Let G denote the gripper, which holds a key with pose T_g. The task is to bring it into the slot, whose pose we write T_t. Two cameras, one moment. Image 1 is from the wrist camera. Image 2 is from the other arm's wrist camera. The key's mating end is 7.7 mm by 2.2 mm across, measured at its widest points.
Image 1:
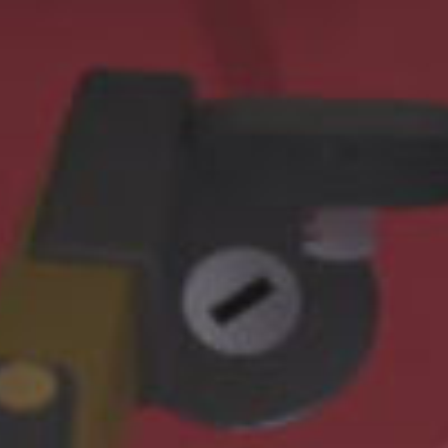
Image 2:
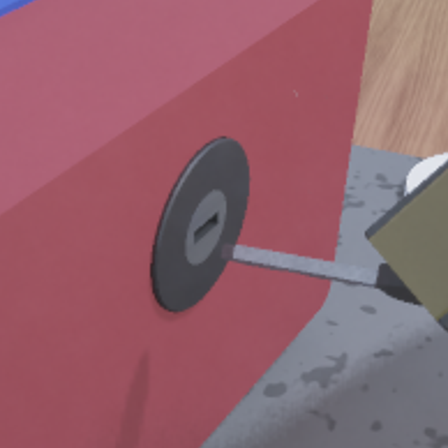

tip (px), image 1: (339, 250)
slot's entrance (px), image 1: (242, 300)
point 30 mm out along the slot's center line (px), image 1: (232, 200)
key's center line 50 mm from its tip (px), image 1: (331, 123)
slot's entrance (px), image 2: (206, 227)
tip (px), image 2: (224, 251)
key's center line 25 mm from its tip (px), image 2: (374, 279)
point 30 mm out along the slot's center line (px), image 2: (362, 285)
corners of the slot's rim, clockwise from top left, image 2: (194, 231), (218, 210), (217, 223), (193, 245)
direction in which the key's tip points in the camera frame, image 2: [-0.92, -0.19, 0.35]
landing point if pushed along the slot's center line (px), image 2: (174, 232)
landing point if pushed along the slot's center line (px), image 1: (338, 280)
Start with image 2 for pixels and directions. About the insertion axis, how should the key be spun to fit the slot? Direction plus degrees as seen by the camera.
CCW 40°
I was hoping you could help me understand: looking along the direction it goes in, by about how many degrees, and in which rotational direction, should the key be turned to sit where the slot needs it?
40° counterclockwise
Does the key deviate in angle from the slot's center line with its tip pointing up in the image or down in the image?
down
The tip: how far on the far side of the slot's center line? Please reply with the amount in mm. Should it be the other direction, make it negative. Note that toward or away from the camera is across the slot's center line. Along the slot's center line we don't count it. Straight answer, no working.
-11.2
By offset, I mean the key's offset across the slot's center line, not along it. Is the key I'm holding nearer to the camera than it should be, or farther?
It's nearer than it should be.
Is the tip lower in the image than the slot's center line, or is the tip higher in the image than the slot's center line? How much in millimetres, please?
lower, 2.7 mm
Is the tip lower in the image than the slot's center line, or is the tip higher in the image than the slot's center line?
lower
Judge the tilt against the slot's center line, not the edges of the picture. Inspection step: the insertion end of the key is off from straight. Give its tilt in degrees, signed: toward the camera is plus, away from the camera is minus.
2°
